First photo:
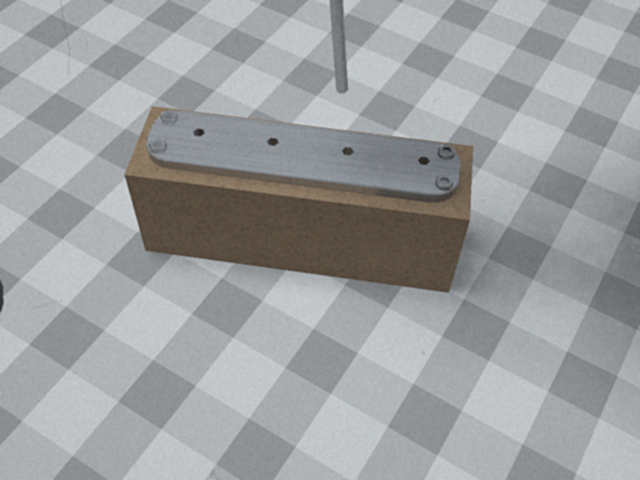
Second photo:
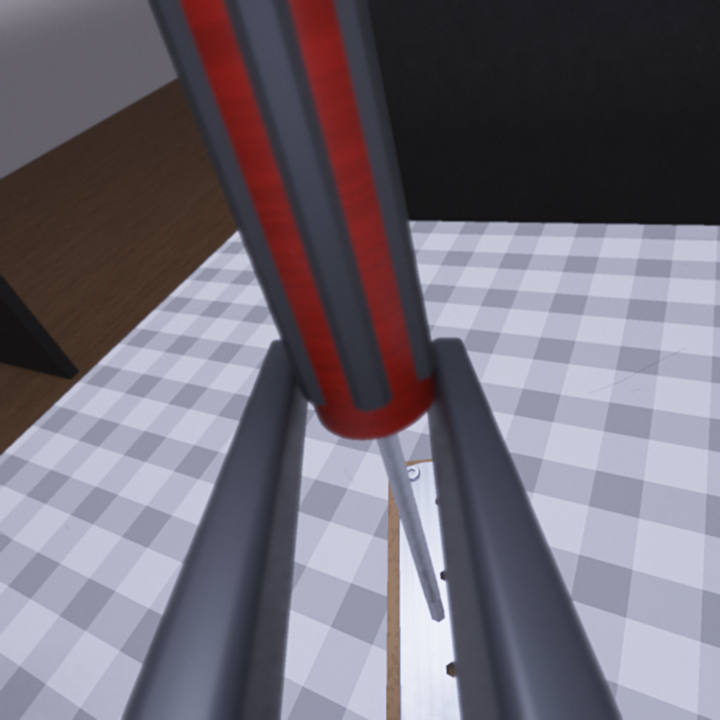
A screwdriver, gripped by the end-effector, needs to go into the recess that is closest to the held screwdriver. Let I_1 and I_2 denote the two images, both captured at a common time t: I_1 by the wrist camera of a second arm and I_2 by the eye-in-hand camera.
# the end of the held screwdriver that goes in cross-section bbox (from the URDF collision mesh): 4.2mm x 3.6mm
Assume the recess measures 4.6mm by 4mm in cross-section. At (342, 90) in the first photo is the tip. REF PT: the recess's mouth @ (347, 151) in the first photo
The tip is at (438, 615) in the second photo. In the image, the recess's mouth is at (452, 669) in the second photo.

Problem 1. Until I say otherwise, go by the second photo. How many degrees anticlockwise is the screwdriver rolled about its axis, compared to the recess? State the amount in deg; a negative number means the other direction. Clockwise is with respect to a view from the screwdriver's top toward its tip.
2.7

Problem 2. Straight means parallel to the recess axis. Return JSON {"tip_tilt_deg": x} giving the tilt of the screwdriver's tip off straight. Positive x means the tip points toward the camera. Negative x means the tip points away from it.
{"tip_tilt_deg": 5.2}

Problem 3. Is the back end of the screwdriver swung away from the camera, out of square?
Yes

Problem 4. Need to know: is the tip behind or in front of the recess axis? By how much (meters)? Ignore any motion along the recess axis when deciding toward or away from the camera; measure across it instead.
Behind, 0.0032 m
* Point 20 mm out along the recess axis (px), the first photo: (350, 111)
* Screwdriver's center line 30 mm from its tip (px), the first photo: (337, 16)
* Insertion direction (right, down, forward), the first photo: [-0.02, 0.59, 0.80]
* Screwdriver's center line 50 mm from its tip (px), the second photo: (402, 490)
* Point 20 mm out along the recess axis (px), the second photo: (443, 643)
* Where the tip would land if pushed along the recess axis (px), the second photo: (452, 656)
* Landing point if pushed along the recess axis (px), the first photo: (338, 149)

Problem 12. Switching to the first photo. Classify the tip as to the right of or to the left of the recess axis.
Left

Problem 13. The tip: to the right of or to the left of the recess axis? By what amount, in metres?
Left, 0.0034 m
